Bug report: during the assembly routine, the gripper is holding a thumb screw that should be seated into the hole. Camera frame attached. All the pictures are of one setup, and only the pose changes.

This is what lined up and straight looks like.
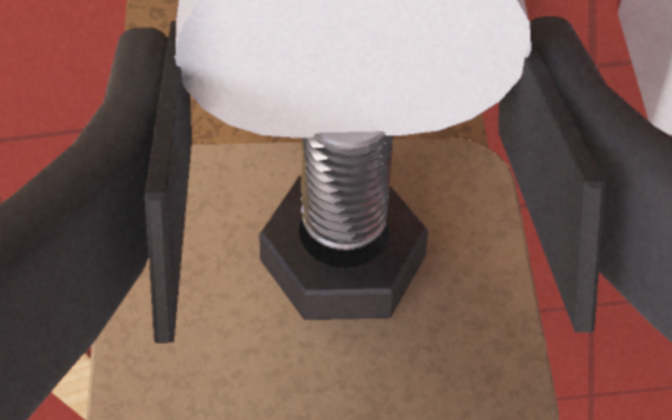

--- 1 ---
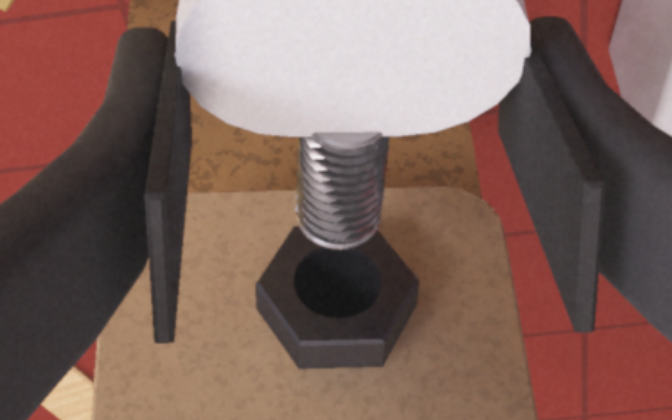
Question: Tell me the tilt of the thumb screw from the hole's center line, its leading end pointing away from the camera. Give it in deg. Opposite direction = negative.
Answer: 0
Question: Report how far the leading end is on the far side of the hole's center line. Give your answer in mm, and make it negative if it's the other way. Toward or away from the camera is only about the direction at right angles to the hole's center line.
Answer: 1.4
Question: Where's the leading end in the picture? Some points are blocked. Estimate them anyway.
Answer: (338, 216)
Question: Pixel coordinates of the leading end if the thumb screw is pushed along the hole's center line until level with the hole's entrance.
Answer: (336, 271)

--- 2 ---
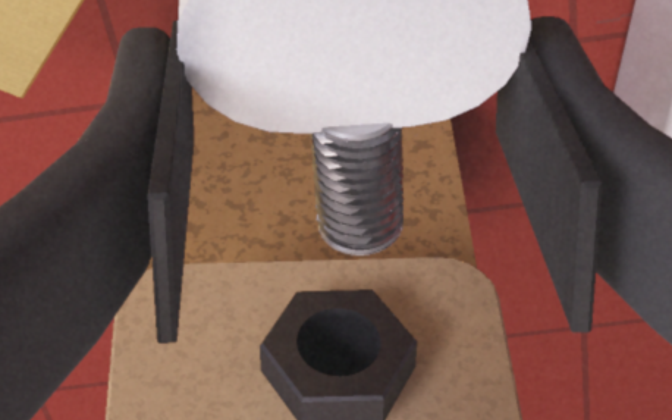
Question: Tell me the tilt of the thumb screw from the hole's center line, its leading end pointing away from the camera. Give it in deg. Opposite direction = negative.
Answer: 0
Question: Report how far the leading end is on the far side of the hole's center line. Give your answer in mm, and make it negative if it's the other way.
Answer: -1.3
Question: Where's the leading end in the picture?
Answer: (360, 224)
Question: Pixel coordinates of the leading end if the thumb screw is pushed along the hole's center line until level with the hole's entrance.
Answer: (356, 350)

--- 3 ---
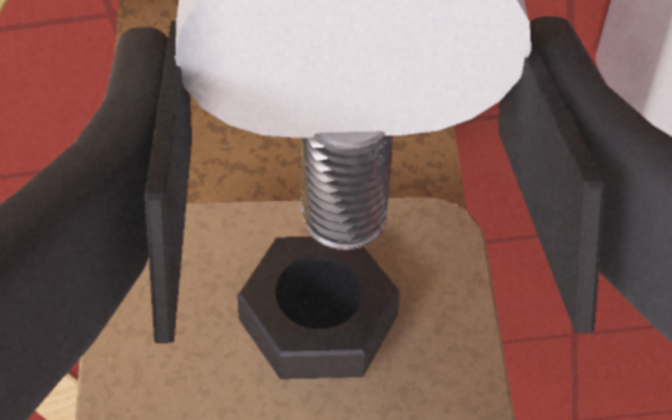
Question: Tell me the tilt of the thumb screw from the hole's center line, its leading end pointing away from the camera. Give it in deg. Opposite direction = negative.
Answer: 0
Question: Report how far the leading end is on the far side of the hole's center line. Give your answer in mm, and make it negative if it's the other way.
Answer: 1.6
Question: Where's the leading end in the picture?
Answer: (344, 216)
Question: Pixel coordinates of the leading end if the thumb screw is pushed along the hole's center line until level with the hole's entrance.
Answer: (342, 281)

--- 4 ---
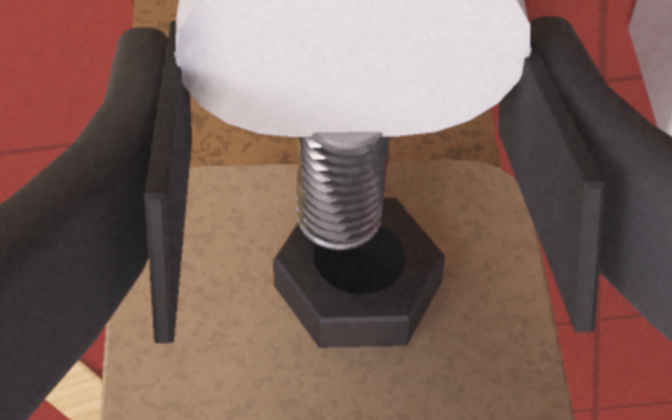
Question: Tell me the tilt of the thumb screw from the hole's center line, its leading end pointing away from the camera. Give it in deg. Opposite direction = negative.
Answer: 0
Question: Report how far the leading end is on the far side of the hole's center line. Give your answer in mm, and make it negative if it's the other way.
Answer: 3.5
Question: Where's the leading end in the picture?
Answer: (338, 216)
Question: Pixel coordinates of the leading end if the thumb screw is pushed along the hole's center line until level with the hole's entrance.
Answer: (338, 229)

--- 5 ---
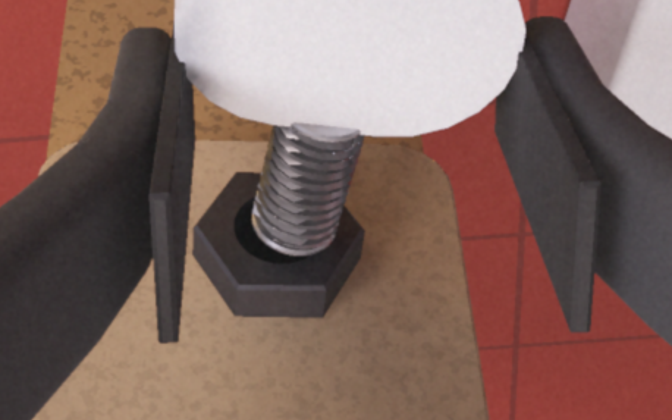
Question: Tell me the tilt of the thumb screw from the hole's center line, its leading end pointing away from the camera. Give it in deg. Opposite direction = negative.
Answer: -5
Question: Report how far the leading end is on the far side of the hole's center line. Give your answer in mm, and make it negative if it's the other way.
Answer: -0.5
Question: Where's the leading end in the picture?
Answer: (293, 224)
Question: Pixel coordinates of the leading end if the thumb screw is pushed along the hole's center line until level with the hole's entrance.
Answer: (292, 231)

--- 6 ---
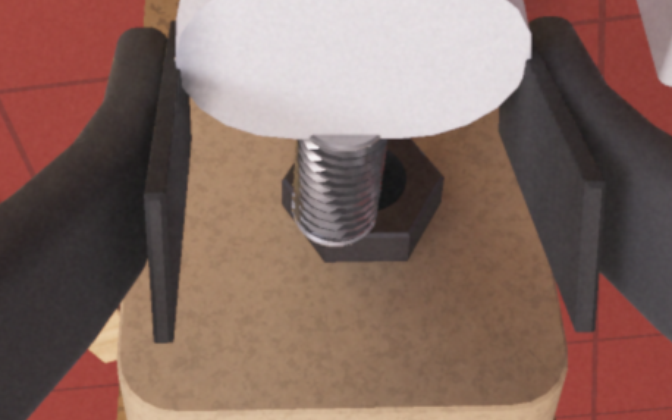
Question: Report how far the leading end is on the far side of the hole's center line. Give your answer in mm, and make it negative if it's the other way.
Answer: -8.0
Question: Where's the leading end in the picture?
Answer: (334, 213)
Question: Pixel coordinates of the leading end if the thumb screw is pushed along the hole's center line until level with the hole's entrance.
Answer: (333, 230)

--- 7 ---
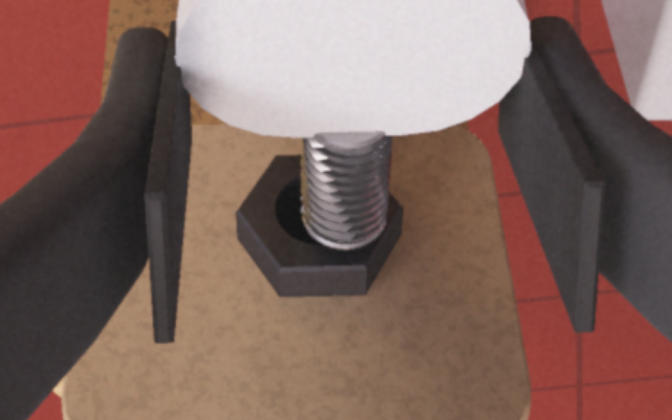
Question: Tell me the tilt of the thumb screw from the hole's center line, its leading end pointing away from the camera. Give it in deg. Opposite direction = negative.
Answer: 0
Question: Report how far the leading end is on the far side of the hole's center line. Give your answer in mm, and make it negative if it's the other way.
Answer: -2.3
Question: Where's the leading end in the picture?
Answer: (344, 216)
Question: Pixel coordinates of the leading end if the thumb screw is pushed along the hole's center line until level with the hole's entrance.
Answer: (344, 224)
